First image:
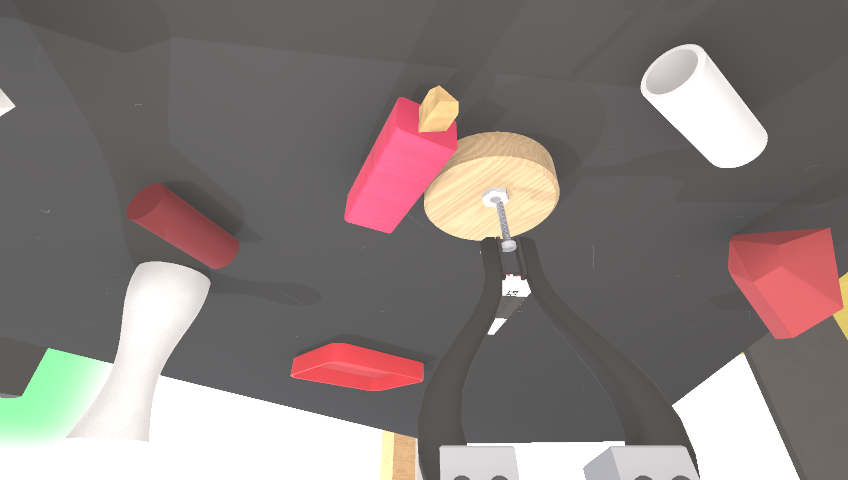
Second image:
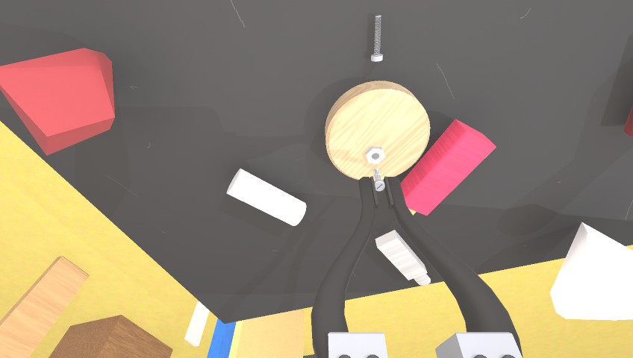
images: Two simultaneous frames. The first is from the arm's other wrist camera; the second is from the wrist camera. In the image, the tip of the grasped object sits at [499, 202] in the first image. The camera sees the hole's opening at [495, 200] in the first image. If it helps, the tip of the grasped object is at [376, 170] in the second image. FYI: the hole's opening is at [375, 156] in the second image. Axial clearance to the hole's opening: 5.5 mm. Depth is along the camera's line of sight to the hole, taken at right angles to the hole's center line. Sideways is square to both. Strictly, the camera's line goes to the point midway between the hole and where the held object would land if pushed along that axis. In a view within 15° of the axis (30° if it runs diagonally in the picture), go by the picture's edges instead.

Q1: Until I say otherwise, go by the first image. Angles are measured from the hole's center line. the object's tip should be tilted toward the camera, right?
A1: no
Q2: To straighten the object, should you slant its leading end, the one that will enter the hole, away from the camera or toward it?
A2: away
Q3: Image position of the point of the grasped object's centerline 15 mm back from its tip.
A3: [506, 238]
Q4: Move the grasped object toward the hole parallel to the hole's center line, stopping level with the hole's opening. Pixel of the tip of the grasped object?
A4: [497, 191]
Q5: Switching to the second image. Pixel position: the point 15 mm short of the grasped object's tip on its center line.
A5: [378, 182]
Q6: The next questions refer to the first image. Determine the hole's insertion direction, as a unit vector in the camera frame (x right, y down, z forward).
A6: [0.01, -0.85, 0.53]
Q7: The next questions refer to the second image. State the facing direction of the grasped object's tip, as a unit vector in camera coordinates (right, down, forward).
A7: [0.11, -0.44, 0.89]
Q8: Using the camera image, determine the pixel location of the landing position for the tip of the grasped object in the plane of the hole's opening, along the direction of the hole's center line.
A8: [374, 165]
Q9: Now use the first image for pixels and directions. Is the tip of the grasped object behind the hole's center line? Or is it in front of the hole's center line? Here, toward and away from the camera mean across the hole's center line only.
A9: In front
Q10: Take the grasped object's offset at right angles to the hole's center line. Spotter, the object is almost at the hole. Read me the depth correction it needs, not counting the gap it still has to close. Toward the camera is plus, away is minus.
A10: -5 mm
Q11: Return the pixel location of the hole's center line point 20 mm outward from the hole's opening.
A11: [500, 241]
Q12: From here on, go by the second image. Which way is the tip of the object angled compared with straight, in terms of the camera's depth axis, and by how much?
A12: Away from the camera, 12°
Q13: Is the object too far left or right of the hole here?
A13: left
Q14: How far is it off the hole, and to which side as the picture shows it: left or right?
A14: 2 mm to the left
